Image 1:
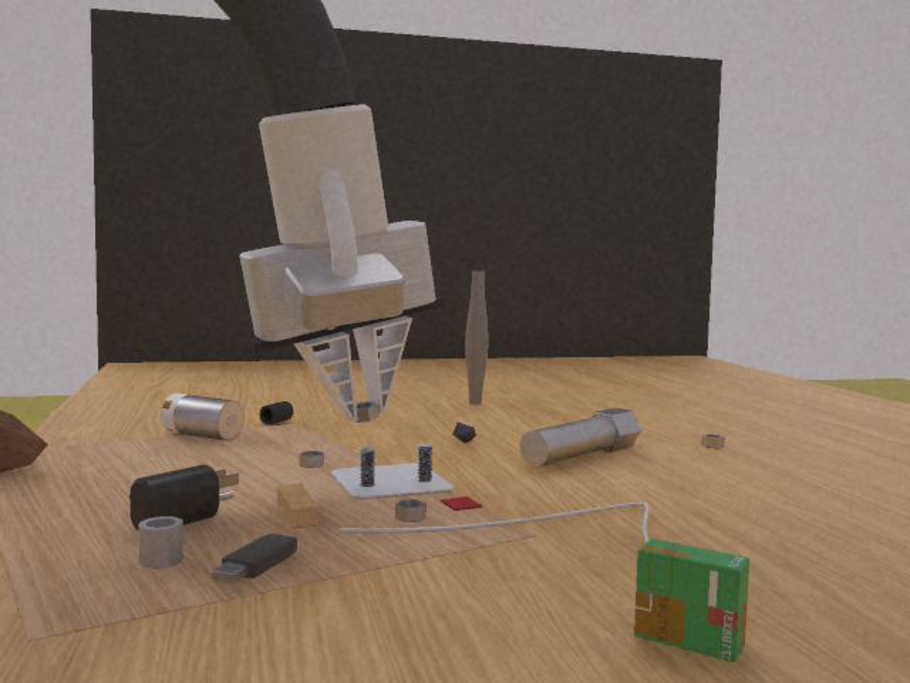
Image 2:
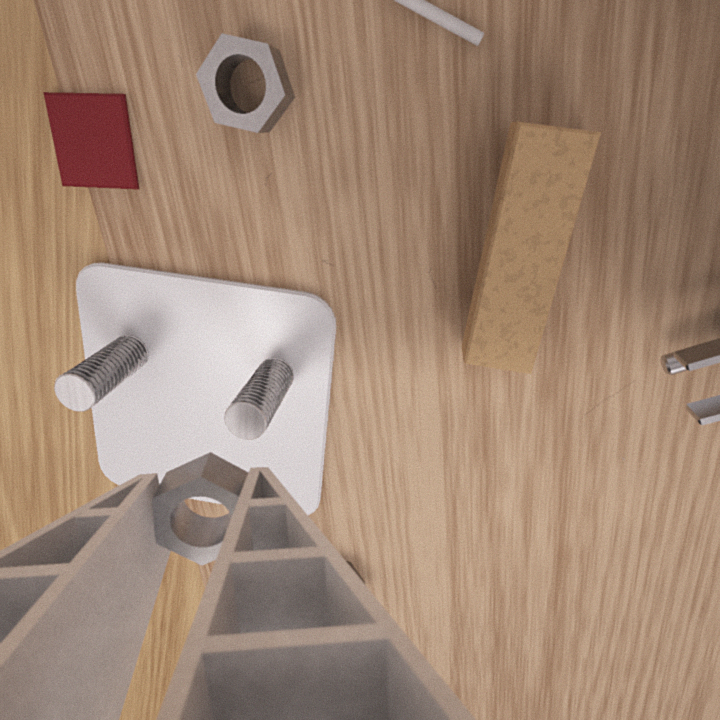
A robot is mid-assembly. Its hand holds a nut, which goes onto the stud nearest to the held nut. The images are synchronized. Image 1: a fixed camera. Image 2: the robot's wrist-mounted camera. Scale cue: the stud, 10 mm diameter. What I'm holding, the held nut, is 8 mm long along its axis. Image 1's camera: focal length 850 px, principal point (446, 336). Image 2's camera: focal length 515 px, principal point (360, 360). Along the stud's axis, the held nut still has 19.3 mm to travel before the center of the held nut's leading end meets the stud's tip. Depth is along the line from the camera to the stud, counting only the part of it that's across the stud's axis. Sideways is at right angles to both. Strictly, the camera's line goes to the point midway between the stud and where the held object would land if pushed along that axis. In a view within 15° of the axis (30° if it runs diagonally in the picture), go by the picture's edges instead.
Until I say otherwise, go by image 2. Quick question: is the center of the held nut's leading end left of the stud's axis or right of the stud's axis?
right
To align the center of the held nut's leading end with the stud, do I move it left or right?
left
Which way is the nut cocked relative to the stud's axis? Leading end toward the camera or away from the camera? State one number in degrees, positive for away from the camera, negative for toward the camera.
+10
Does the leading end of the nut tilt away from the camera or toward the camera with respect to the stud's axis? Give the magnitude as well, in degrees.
10° away
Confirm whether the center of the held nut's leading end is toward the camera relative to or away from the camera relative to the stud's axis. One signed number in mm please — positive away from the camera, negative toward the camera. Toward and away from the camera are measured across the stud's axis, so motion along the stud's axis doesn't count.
+3.7
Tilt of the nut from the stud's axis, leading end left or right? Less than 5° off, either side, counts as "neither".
left
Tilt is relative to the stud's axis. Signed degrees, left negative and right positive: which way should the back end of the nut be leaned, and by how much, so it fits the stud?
-8°
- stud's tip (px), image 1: (367, 448)
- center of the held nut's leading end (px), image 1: (365, 418)
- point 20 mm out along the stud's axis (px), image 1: (367, 418)
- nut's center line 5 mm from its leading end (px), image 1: (364, 410)
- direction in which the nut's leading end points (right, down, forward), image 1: [0.13, 0.96, 0.25]
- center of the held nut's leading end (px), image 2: (211, 494)
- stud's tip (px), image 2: (244, 422)
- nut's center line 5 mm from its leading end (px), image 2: (205, 510)
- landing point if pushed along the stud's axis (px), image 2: (245, 438)
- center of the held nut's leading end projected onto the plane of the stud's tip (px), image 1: (365, 447)
